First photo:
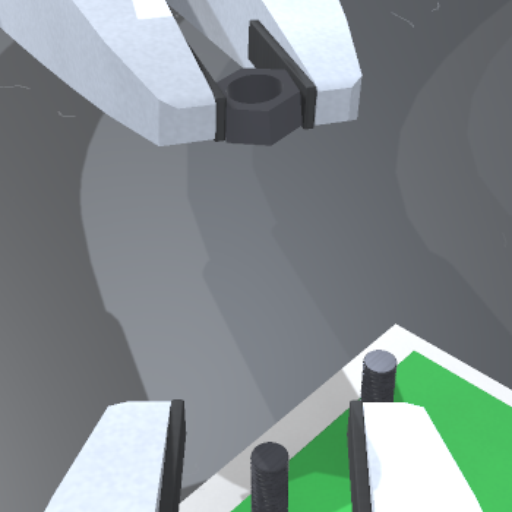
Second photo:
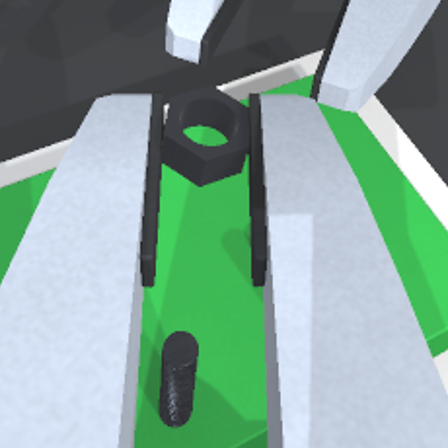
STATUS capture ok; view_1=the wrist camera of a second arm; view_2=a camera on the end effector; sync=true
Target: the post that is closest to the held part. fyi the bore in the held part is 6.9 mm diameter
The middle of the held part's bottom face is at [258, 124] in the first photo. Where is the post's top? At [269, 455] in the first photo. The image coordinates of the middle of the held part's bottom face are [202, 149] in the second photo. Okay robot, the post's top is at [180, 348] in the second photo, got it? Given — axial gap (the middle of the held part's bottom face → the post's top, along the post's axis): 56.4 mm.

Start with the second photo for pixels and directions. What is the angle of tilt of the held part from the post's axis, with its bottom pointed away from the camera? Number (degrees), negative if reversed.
-1
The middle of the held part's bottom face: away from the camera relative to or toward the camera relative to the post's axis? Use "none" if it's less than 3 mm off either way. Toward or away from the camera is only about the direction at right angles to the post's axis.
toward
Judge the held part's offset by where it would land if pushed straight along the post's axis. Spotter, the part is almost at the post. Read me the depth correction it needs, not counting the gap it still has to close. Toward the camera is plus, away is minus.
-4 mm
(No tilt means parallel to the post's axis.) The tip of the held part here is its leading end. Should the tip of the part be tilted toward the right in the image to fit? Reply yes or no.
yes
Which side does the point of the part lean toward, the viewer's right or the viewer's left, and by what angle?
The viewer's left, 5°
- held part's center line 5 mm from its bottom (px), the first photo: [254, 89]
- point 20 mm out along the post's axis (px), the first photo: [270, 360]
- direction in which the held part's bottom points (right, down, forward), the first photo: [0.05, 0.80, 0.60]
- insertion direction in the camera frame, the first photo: [-0.03, 0.83, 0.56]
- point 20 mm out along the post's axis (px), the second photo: [186, 281]
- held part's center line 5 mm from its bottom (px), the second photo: [208, 121]
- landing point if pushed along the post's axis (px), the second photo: [181, 373]
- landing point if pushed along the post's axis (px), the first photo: [259, 437]
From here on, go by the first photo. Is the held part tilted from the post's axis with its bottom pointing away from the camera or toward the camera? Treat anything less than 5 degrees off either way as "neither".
neither
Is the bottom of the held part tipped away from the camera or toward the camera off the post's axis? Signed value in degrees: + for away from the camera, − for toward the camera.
2
